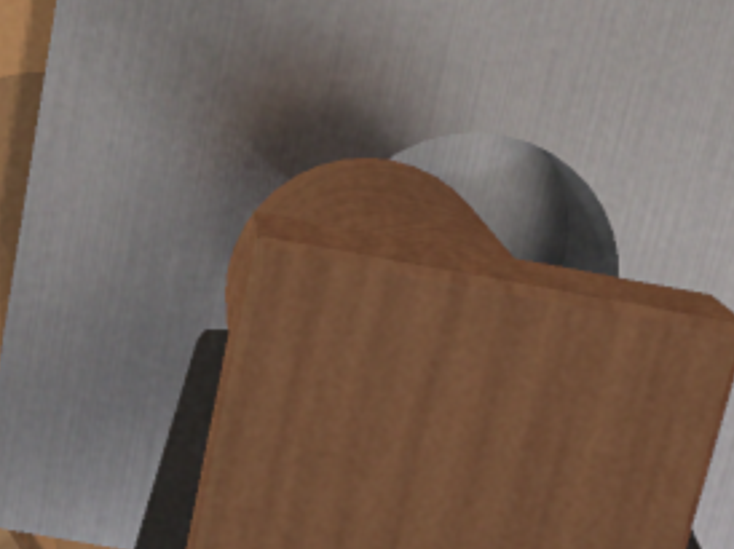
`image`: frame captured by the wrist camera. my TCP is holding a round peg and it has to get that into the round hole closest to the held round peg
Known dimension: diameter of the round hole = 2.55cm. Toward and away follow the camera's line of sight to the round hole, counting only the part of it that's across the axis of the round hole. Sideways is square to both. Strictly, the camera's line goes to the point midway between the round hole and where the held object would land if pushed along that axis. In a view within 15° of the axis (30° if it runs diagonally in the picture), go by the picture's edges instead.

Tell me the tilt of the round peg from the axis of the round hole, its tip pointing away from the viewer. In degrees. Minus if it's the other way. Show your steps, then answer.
Tip at (362, 293)
30 mm back along its center line: (413, 422)
If it were straight, that would be at (413, 422)
The difference has a component of 0.0 px away from the viewer
At about 16.52 px/mm, that's 0.0 / 16.52 = 0.0 mm
Its back end leans asin(0.0 / 30) = 0° that way
Answer: 0
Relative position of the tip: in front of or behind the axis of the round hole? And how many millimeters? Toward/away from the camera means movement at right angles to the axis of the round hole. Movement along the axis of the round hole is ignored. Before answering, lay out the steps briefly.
Tip at (362, 293), round hole at (468, 282)
Gap along the axis ≈ 15.1 mm
Pushed straight in, it lands at (344, 249)
Its miss has a component of 87.0 px toward the viewer
Scale that way ≈ 11.41 px/mm
Offset = 87.0 / 11.41 = 7.6 mm
Answer: in front, 7.6 mm
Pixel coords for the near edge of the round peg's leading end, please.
(297, 175)
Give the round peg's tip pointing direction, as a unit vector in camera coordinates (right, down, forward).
[0.00, -0.26, 0.96]
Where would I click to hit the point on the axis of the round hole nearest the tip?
(500, 329)
